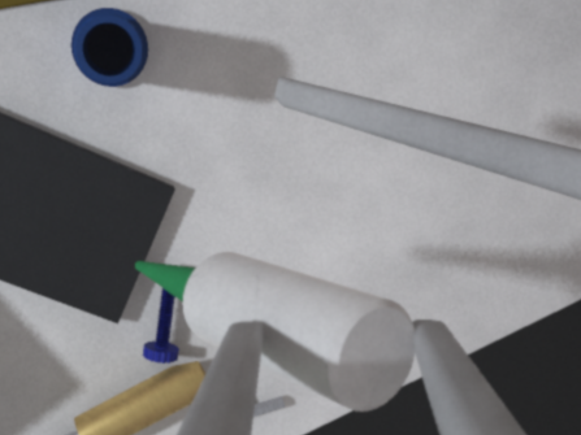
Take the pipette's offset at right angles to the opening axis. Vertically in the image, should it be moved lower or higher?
Higher
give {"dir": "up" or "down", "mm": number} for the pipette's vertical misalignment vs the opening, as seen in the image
{"dir": "down", "mm": 39.9}
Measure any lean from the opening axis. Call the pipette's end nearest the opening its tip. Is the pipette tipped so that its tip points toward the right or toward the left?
Its tip points toward the left.
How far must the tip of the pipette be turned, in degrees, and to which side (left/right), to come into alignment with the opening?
26 degrees, right
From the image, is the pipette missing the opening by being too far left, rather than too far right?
No
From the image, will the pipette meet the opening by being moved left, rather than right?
Yes
